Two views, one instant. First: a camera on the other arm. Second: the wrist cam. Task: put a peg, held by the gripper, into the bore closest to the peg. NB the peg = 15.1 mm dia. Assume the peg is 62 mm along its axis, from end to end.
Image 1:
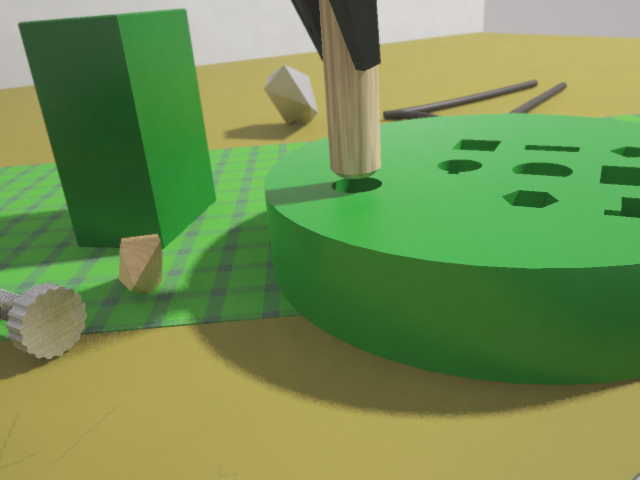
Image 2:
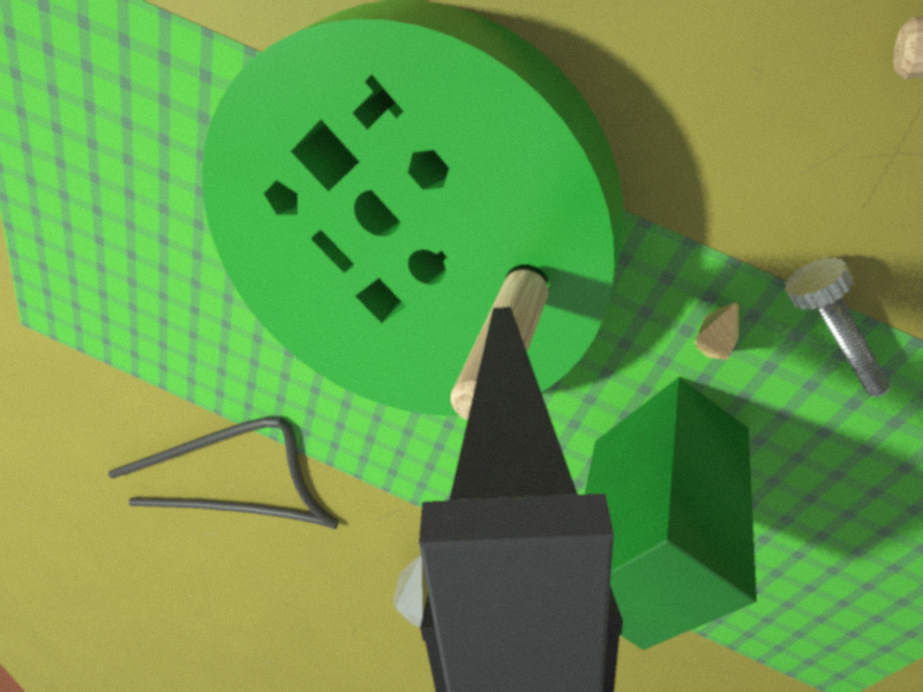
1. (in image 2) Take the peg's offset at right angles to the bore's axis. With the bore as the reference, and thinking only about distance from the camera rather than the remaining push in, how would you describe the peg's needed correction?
Further from the camera
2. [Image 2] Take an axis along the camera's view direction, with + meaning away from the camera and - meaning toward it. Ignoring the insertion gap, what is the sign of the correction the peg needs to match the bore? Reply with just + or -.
+
